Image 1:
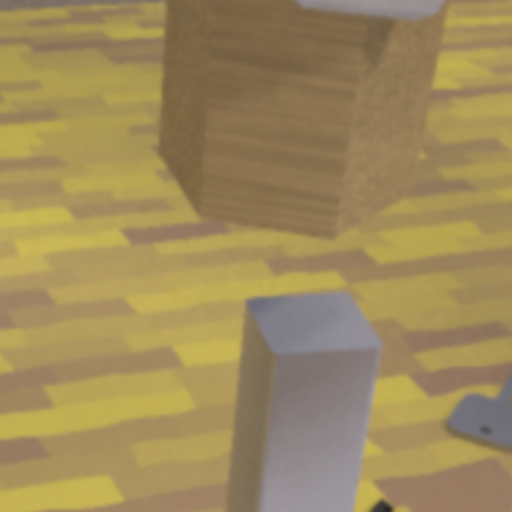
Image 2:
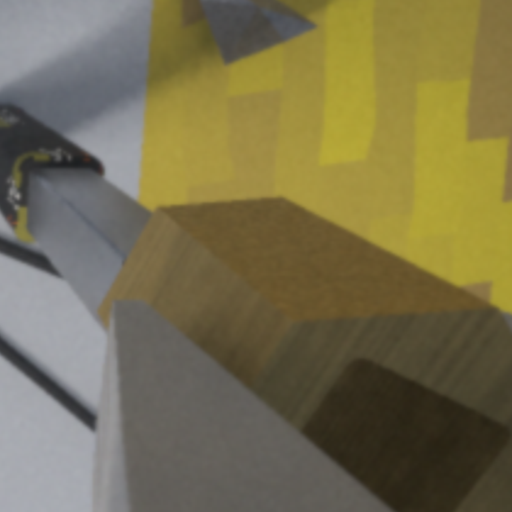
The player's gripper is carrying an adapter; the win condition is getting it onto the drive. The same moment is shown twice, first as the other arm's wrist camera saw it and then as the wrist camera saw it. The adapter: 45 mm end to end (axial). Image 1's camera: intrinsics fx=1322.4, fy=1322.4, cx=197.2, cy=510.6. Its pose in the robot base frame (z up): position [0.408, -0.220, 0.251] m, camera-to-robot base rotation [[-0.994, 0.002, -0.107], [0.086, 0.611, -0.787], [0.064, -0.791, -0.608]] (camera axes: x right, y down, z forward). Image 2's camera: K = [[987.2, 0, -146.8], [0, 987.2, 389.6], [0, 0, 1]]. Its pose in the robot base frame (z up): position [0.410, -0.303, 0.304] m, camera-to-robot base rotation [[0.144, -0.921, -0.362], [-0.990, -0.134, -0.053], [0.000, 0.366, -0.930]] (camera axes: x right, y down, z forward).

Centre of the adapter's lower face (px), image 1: (283, 176)
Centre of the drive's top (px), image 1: (312, 321)
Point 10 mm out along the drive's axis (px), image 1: (323, 240)
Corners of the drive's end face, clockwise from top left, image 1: (243, 297), (348, 291), (384, 347), (273, 354)
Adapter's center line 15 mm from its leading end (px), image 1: (300, 33)
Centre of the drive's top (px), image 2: (165, 303)
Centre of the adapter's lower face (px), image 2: (215, 302)
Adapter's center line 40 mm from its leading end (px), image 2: (354, 443)
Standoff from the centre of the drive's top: 17.6 mm
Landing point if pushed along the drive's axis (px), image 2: (169, 263)
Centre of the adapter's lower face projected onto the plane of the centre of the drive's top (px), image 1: (267, 325)
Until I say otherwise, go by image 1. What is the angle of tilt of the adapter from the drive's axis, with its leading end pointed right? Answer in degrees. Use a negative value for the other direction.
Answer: -1
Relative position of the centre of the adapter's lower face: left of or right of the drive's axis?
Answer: Left
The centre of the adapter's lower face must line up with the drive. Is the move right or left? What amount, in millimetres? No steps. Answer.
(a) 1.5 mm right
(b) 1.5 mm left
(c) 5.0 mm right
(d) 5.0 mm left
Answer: c
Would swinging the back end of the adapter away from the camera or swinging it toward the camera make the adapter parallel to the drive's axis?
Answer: Away
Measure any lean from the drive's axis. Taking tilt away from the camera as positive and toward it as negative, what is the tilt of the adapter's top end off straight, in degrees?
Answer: -4°
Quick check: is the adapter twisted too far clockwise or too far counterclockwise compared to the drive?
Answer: clockwise
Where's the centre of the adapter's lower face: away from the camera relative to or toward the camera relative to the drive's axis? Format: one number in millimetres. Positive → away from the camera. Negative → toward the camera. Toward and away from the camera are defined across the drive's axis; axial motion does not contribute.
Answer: -2.0
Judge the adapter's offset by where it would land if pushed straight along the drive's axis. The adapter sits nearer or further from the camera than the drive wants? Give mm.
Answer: Nearer, 2.0 mm.
